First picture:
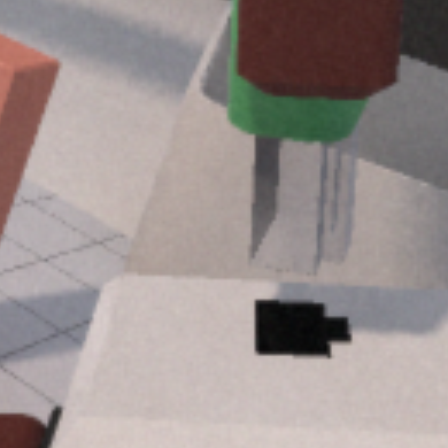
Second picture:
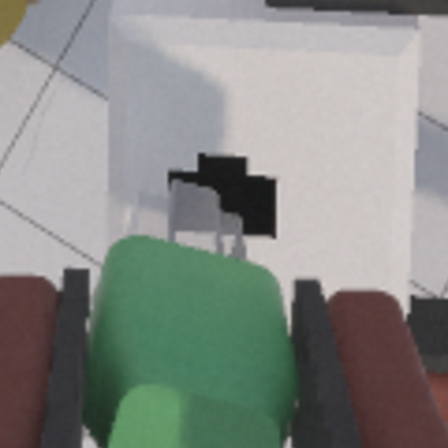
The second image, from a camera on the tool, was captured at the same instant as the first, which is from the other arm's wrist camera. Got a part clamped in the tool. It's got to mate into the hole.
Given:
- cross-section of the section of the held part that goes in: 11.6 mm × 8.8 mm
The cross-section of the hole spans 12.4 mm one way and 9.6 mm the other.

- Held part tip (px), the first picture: (294, 245)
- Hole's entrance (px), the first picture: (291, 327)
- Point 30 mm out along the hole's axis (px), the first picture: (307, 34)
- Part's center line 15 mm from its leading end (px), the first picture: (302, 108)
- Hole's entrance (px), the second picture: (221, 203)
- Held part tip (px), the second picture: (181, 229)
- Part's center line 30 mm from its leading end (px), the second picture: (190, 396)
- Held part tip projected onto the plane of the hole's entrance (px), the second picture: (186, 200)
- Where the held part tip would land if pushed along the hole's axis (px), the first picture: (291, 310)
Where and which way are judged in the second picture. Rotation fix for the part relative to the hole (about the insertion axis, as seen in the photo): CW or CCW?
CCW
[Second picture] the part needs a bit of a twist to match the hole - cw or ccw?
ccw
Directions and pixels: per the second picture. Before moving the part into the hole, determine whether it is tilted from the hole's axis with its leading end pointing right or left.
Left
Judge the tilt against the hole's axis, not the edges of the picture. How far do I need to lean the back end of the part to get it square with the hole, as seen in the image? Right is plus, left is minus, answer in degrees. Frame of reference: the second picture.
-6°
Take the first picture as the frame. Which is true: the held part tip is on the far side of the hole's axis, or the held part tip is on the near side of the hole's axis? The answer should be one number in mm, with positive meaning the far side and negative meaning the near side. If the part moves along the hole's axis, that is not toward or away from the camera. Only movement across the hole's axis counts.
4.0
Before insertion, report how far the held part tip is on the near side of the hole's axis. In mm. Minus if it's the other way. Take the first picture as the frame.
-4.0
